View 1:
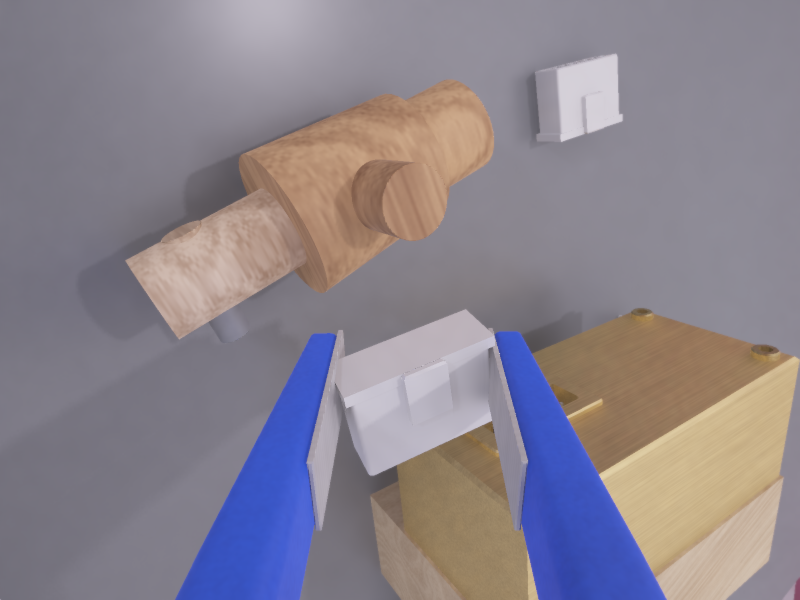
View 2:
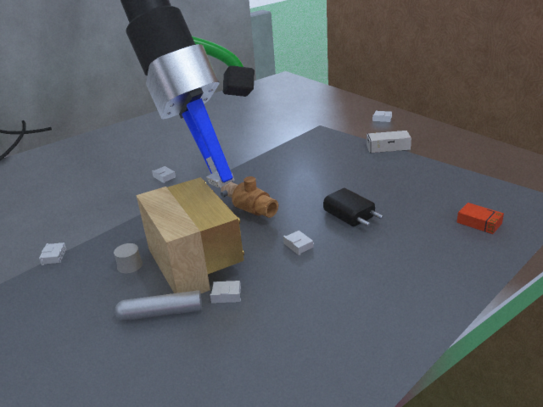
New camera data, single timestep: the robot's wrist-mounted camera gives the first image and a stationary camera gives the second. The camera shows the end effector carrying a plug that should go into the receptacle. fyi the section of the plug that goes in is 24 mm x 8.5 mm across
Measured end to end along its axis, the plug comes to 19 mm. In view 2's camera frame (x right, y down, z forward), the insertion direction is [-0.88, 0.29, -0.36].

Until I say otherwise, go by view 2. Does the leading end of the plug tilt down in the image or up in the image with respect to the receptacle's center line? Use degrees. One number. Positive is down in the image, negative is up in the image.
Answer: 12
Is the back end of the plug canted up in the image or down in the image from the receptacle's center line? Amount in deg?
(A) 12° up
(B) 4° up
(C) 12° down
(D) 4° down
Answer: A
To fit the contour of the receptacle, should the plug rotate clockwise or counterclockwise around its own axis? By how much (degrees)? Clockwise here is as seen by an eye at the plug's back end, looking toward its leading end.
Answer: 9° counterclockwise
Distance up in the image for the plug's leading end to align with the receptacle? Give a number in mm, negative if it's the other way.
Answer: -24.8
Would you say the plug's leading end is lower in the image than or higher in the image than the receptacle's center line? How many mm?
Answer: 24.8 mm higher
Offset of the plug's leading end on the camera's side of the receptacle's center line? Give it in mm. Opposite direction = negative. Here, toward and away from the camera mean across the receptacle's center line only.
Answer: -23.8
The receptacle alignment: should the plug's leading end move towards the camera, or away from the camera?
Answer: Towards
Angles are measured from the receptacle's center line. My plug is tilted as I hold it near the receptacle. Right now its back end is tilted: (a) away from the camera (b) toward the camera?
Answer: a
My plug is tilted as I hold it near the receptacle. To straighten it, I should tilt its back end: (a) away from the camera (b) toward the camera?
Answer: b
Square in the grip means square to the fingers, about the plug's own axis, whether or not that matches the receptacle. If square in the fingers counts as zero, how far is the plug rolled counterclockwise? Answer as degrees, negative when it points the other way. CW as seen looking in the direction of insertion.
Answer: 25
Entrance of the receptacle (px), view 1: (527, 408)
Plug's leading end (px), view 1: (424, 432)
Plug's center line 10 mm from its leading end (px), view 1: (416, 390)
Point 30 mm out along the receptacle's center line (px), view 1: (525, 283)
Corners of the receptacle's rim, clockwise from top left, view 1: (473, 419), (551, 383), (580, 397), (499, 437)
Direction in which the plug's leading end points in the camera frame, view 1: [0.15, 0.83, 0.54]
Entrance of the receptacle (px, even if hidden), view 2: (214, 207)
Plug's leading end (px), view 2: (212, 182)
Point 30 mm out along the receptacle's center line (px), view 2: (241, 198)
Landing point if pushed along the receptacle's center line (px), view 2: (201, 186)
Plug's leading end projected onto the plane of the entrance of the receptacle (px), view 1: (430, 492)
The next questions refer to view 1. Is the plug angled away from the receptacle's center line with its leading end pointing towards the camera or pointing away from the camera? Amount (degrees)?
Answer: 13° away
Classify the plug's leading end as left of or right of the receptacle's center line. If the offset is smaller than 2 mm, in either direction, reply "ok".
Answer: Left
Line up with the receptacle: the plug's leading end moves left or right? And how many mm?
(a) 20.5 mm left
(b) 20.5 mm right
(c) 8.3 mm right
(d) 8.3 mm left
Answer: b
